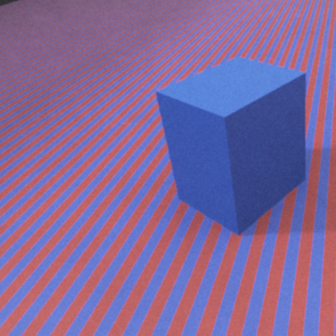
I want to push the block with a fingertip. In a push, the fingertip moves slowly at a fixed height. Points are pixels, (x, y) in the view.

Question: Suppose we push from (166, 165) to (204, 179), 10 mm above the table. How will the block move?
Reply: It slides, and turns counterclockwise by about 30° (seen from above).
